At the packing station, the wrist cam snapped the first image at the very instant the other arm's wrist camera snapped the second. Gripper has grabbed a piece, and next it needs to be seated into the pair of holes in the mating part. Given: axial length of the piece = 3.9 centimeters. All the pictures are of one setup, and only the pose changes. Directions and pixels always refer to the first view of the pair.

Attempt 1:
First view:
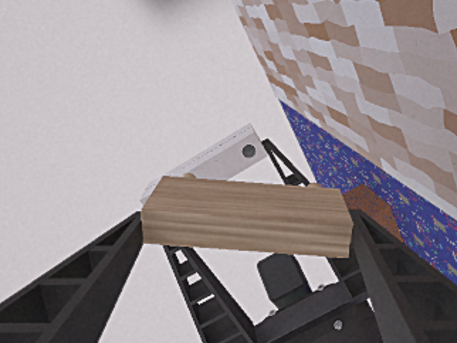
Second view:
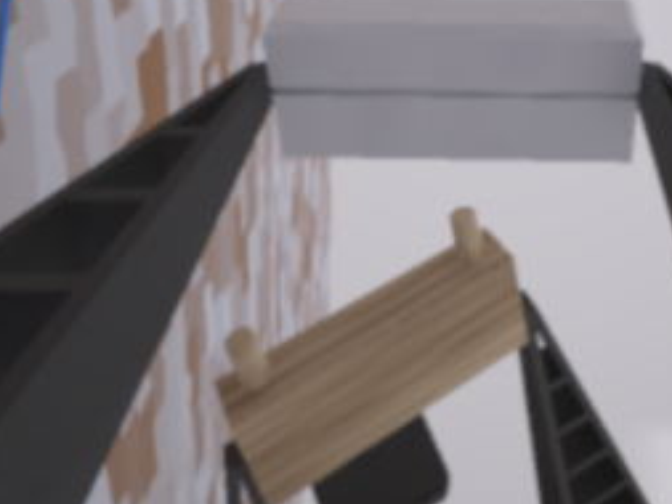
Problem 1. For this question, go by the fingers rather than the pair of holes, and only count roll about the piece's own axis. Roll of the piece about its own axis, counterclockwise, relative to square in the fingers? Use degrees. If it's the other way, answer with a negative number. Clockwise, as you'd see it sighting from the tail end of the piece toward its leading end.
-5

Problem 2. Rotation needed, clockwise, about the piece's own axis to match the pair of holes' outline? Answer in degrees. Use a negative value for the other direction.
-34

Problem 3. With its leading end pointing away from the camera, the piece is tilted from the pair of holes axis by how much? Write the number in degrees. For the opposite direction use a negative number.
-4

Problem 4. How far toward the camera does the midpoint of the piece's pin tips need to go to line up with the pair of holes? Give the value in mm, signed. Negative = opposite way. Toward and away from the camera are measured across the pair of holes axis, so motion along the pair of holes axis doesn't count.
-5.7
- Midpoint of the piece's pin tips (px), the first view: (251, 183)
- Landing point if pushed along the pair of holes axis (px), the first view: (246, 163)

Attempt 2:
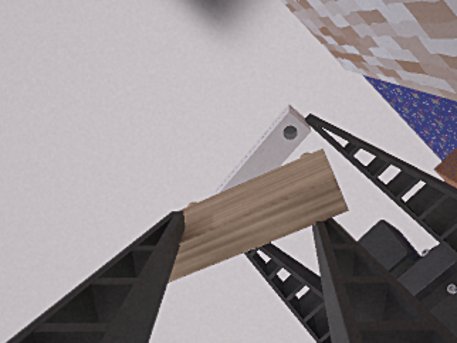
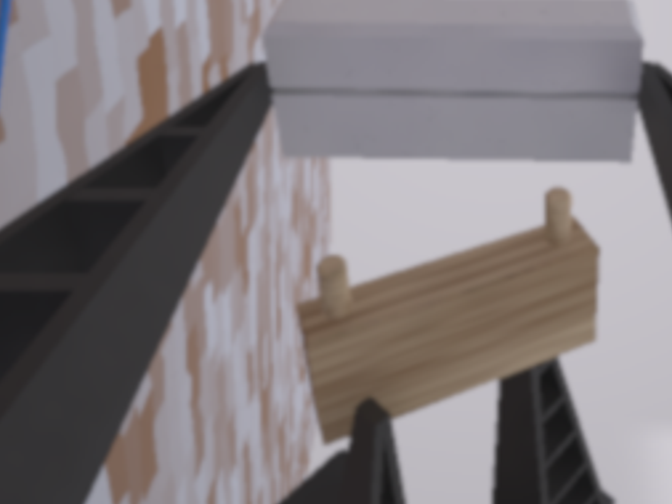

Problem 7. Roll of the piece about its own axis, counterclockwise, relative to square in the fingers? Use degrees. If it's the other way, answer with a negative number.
+24

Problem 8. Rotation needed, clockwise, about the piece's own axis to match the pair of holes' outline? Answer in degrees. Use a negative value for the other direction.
-25

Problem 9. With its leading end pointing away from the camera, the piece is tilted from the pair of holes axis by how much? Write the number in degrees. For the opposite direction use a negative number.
-3

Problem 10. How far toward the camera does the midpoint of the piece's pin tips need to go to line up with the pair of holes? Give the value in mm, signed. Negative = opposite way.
-3.0
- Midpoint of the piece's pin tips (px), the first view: (249, 184)
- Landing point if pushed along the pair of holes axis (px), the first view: (254, 166)

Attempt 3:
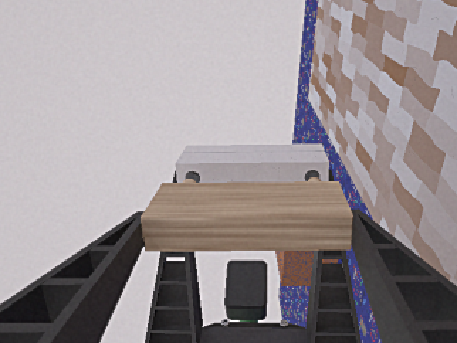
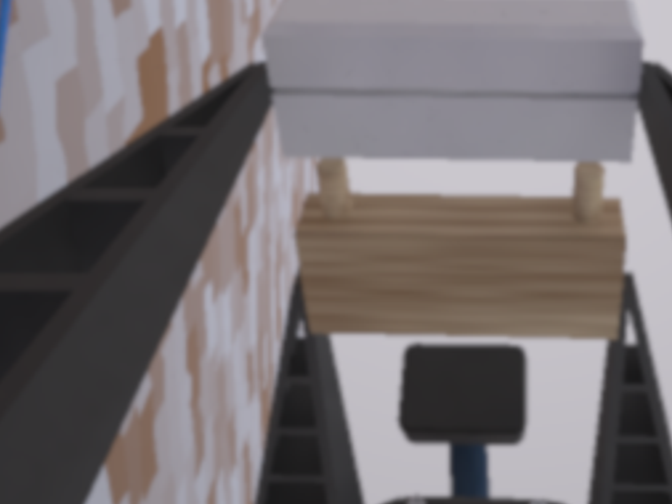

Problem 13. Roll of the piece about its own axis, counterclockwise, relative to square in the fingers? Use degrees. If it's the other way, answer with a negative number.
0

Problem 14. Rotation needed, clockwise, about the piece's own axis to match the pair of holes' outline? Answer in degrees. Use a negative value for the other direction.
0

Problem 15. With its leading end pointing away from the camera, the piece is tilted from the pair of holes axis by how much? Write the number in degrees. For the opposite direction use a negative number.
0

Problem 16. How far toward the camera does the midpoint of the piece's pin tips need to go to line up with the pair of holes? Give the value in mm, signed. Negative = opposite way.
0.0
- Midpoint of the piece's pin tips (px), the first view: (251, 183)
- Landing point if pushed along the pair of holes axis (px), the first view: (252, 177)

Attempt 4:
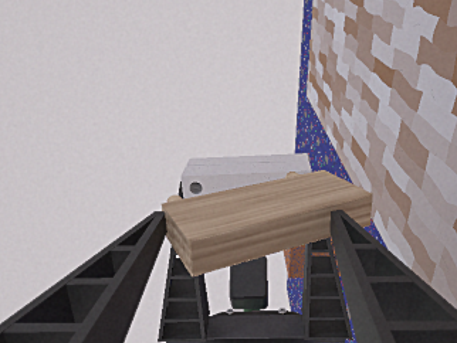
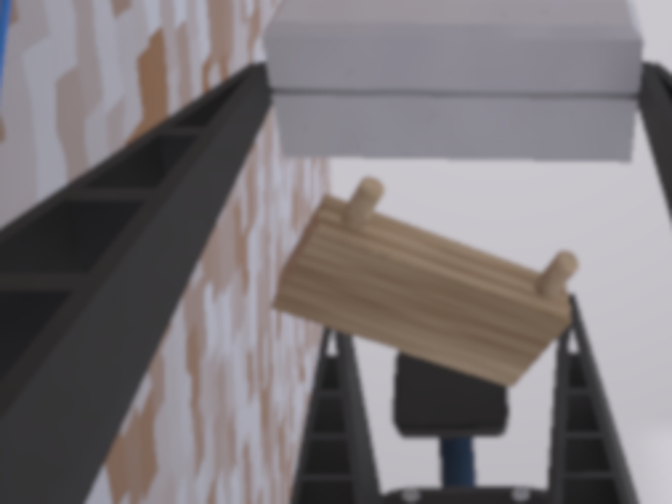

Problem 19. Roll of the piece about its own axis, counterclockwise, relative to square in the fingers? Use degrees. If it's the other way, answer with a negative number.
0

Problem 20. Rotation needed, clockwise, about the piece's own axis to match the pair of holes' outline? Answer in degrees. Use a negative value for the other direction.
-2

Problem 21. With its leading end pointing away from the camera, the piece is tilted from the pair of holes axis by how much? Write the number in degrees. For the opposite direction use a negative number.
+7

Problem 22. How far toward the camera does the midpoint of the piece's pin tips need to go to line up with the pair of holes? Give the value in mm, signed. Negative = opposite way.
-12.7
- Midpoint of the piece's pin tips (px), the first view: (235, 188)
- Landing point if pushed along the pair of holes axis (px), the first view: (241, 158)
